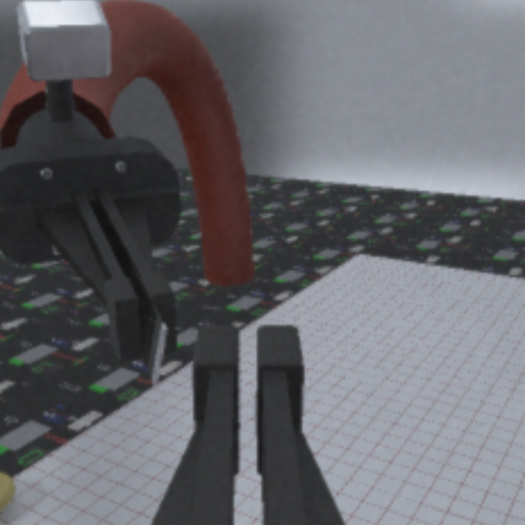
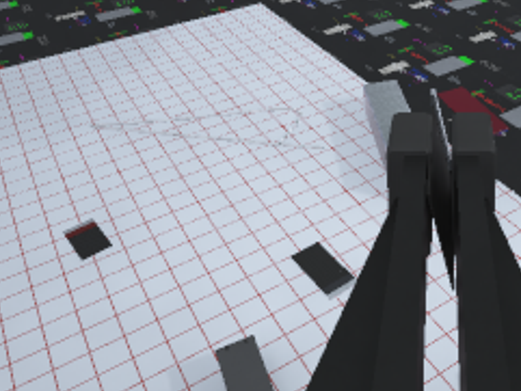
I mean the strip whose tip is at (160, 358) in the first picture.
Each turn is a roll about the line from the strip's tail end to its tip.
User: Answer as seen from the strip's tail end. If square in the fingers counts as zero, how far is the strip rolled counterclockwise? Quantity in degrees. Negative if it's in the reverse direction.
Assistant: 12.4
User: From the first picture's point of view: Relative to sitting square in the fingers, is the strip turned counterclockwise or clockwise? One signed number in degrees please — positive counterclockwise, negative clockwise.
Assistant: -12.4
